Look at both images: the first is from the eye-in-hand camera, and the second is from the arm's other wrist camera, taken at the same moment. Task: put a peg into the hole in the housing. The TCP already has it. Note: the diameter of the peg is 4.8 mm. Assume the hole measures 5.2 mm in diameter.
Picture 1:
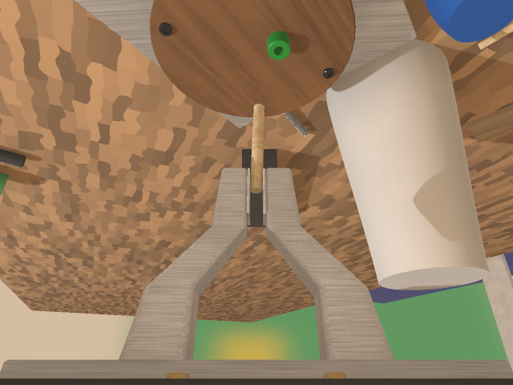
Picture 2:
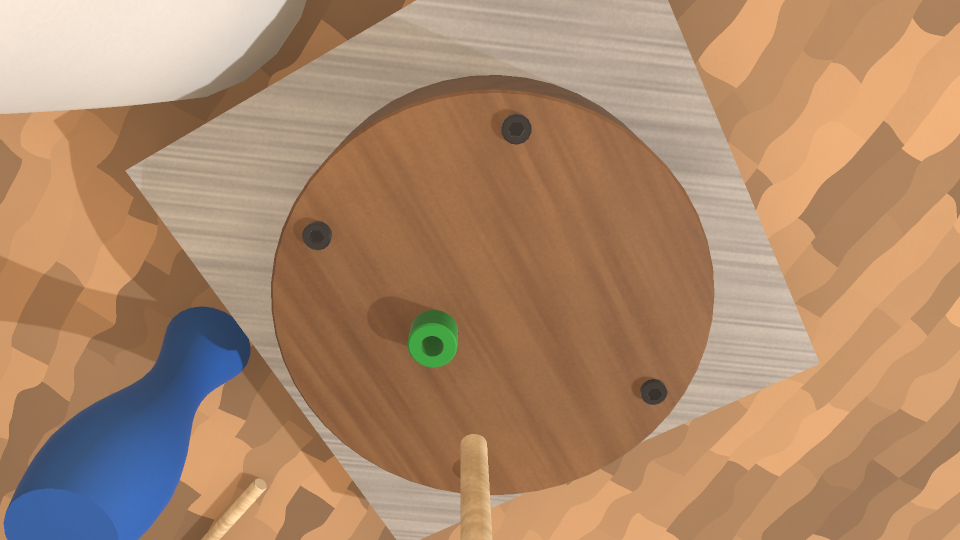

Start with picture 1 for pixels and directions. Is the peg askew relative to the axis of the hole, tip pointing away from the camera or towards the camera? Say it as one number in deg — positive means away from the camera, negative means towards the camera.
1
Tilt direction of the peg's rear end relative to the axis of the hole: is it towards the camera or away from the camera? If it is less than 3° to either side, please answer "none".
none
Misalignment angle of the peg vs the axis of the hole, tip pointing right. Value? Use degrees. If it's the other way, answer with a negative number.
2
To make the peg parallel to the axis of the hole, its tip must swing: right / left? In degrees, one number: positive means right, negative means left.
-2
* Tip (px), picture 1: (259, 107)
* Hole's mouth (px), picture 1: (279, 51)
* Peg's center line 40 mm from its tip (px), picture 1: (256, 186)
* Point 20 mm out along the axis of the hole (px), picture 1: (280, 80)
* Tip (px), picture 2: (473, 444)
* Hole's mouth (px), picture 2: (432, 346)
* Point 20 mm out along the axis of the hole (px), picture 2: (425, 392)
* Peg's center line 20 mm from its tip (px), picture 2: (475, 523)
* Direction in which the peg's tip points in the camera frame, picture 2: [-0.03, -0.38, 0.92]
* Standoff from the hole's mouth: 35.5 mm
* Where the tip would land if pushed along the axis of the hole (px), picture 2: (475, 351)
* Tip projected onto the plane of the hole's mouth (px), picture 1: (258, 51)
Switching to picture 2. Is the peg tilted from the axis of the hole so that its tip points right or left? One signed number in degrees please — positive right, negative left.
-2
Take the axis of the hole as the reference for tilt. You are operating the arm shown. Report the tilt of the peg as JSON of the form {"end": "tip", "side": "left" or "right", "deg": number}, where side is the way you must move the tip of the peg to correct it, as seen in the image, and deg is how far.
{"end": "tip", "side": "right", "deg": 2}
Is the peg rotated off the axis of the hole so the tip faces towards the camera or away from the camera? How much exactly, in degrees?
Towards, 1°
